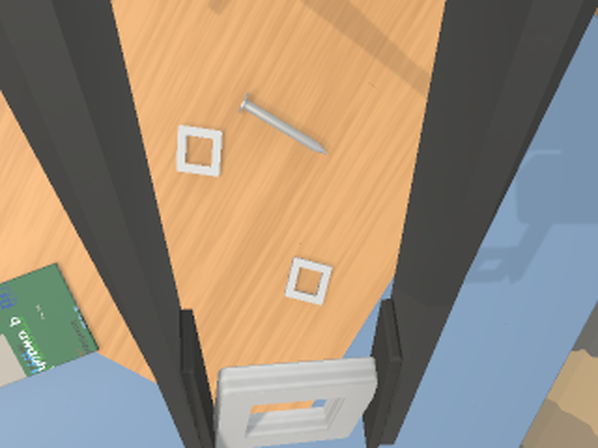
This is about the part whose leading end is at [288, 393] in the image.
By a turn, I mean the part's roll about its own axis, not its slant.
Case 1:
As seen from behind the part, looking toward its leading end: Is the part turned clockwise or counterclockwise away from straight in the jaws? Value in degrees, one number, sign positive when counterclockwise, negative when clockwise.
-8
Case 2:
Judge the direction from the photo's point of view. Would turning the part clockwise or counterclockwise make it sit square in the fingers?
Counterclockwise
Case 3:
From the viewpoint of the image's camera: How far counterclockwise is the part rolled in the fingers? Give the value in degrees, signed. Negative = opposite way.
-8
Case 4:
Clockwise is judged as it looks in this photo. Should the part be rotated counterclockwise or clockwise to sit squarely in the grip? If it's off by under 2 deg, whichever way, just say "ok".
Counterclockwise
